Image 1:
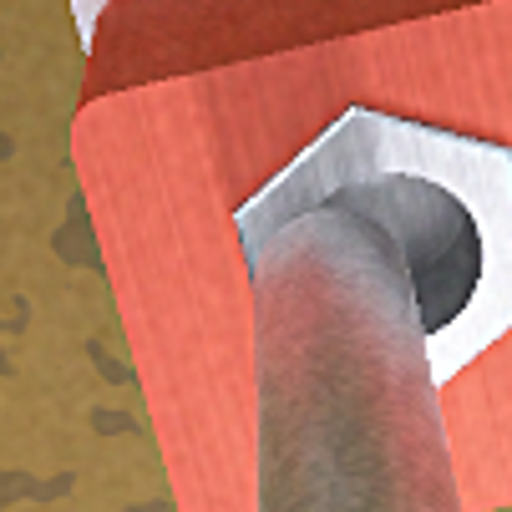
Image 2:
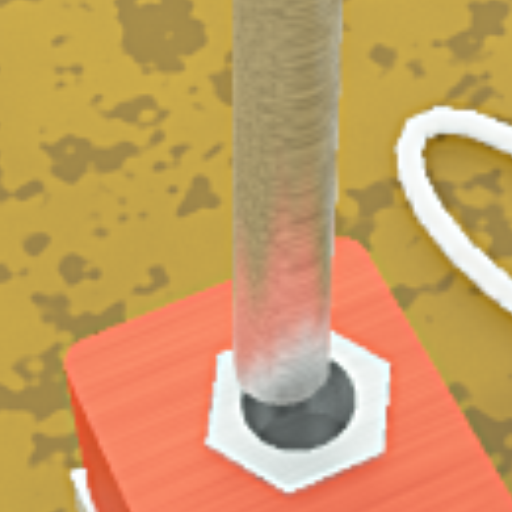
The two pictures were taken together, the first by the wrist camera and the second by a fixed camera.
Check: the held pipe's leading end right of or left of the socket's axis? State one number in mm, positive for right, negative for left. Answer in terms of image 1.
-5
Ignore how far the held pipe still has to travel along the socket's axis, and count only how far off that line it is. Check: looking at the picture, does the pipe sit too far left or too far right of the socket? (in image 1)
Too far left
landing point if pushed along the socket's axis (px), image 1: [331, 275]
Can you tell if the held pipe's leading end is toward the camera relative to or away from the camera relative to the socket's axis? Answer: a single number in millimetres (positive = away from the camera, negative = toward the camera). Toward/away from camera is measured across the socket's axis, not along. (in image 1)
1
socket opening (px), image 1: [390, 260]
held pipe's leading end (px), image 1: [331, 284]
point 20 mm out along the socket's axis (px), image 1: [405, 359]
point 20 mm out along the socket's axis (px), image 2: [290, 311]
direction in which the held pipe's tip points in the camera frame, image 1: [0.00, -0.35, 0.94]
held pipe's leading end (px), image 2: [281, 363]
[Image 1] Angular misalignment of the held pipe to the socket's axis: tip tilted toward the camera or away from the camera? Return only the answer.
away
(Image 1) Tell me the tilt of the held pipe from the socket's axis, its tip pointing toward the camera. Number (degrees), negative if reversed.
-4
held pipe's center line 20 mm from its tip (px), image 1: [341, 370]
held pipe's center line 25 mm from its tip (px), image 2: [283, 248]
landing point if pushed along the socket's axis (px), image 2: [282, 372]
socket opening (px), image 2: [298, 400]
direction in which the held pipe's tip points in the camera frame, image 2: [-0.02, 0.77, 0.64]
